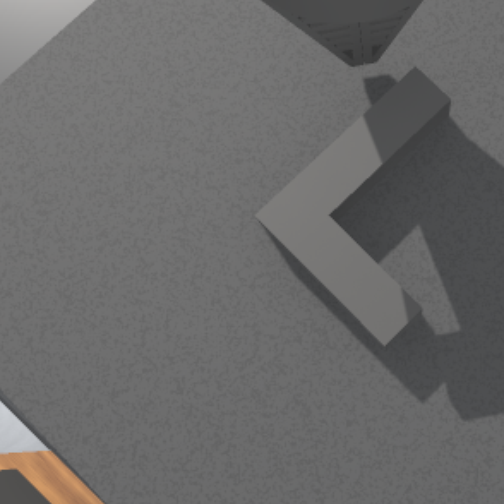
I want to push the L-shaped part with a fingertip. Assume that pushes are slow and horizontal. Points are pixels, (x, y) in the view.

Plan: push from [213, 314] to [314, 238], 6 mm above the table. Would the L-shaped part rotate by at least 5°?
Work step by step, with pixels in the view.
In the view, it goes mostly right.
The center of mass is at [356, 206].
The push's line passes through the center of mass.
Pushing right, through the center of mass, slides it with almost no turn.
Answer: No
